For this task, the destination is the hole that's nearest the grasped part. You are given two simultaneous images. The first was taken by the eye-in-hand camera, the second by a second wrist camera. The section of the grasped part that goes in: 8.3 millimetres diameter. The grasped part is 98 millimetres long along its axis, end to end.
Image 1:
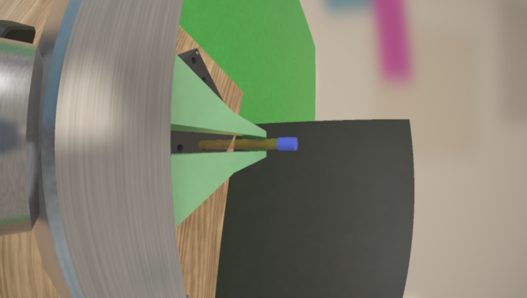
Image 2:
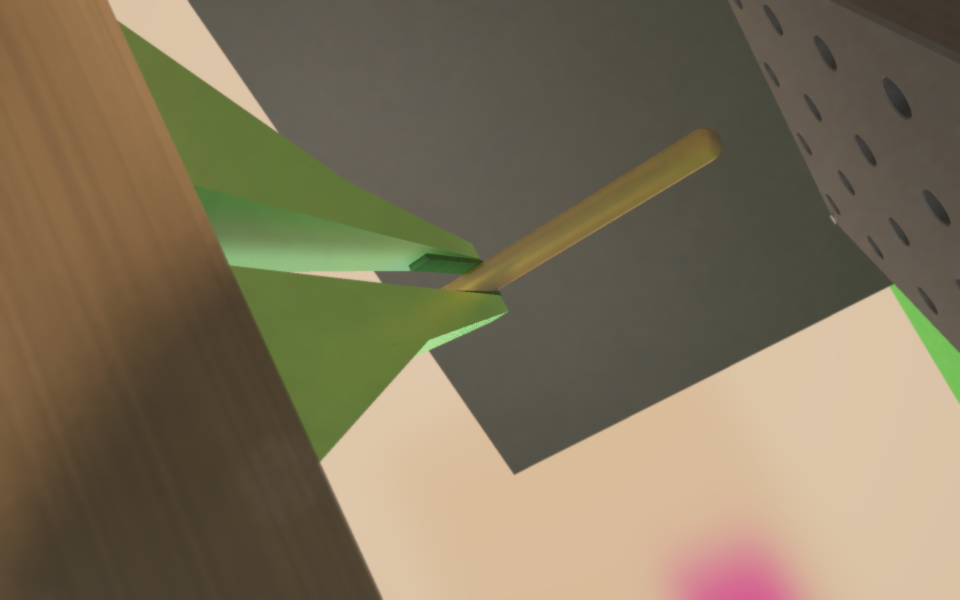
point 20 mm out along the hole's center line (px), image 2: (742, 106)
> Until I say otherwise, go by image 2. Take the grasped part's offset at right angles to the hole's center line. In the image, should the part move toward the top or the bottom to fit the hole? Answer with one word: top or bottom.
top
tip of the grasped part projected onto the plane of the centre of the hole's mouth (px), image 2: (833, 64)
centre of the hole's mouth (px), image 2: (824, 53)
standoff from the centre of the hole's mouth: 27.7 mm
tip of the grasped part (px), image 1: (199, 144)
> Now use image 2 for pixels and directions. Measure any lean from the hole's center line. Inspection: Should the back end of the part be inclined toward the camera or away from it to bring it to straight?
The back end should be inclined 1.9° away from the camera.
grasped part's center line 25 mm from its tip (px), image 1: (218, 144)
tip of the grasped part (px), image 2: (719, 136)
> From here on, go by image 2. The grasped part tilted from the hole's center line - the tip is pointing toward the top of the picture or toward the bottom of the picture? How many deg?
0.9 deg down
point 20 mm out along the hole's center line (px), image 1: (193, 148)
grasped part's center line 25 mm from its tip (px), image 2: (626, 192)
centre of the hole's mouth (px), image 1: (180, 148)
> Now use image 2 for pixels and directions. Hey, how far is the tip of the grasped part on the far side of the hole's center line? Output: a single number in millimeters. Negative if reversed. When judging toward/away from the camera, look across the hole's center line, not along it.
-1.2
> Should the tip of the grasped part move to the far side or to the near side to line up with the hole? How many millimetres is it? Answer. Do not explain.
1.2 mm to the far side
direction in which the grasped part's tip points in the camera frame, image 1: [-0.90, 0.00, 0.44]
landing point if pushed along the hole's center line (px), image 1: (180, 145)
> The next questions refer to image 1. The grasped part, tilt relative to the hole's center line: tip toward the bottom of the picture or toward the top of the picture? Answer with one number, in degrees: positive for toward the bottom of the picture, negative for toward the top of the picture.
-0.4
